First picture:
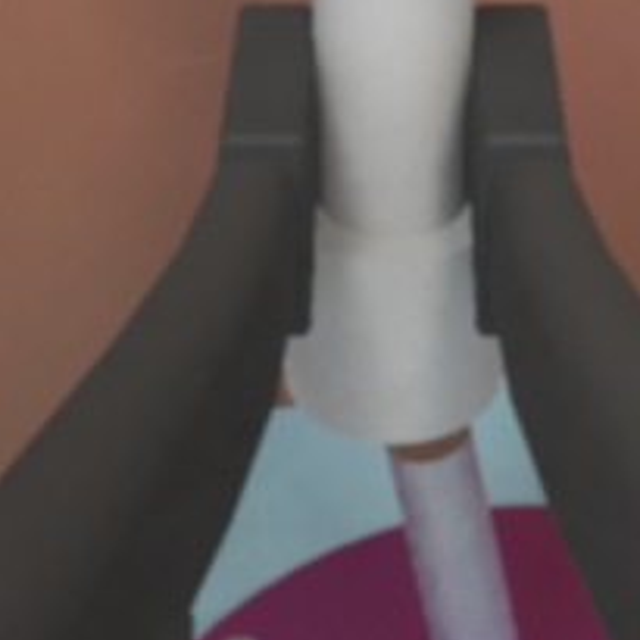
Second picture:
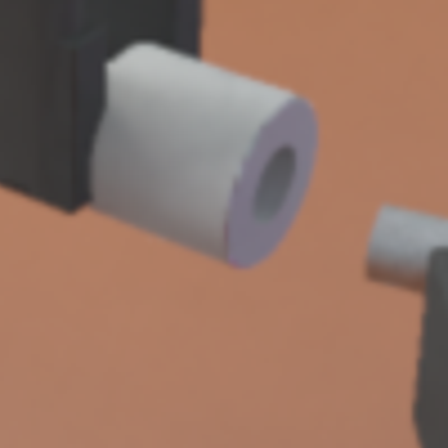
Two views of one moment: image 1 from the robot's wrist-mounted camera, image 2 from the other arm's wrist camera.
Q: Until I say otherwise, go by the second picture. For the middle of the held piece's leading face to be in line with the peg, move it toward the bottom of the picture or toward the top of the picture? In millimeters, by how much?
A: Down, 2.9 mm

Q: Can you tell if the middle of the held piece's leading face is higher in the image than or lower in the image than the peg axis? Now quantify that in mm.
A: Higher, 2.9 mm

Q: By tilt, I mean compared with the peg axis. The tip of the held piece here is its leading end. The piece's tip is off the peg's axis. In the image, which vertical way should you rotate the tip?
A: Up

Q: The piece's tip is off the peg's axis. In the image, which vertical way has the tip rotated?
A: Down

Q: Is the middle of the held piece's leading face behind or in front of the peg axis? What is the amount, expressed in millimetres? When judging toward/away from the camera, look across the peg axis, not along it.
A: In front, 3.2 mm

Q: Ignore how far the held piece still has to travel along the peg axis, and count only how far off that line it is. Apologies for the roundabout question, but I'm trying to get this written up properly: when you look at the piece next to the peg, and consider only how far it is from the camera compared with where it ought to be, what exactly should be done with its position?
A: Move it farther from the camera

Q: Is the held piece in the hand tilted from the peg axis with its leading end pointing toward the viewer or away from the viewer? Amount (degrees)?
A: Toward, 9 degrees

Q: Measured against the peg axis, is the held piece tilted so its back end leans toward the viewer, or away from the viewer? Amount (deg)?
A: Away, 9 degrees
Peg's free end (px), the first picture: x=427, y=432
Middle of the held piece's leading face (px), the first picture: x=393, y=373
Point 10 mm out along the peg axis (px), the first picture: x=406, y=340
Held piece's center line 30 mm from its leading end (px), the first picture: x=393, y=49
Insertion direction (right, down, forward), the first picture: [0.18, 0.86, 0.48]
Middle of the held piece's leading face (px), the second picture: x=274, y=185
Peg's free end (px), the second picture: x=376, y=242
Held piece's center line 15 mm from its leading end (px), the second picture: x=142, y=135
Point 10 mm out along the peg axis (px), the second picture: x=276, y=216
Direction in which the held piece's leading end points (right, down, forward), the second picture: [0.82, 0.34, -0.45]
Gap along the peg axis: 10.2 mm
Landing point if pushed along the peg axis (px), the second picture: x=378, y=210
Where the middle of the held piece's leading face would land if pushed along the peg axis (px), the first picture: x=415, y=468

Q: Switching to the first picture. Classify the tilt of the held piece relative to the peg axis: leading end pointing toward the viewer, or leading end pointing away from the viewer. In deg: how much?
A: Away, 2 degrees

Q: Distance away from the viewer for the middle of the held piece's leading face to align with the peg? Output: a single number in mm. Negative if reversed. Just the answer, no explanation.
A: 4.0

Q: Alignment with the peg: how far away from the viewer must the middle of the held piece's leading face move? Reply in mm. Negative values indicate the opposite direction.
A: 4.0
